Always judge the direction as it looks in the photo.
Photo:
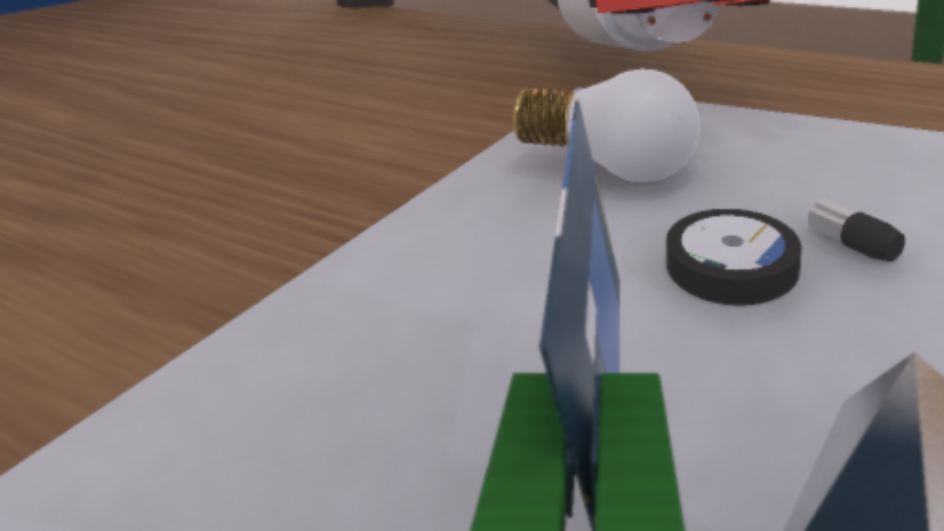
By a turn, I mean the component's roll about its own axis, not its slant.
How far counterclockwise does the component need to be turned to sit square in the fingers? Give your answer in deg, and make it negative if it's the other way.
-11.2

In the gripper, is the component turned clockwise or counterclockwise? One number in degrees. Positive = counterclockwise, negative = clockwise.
+11.2
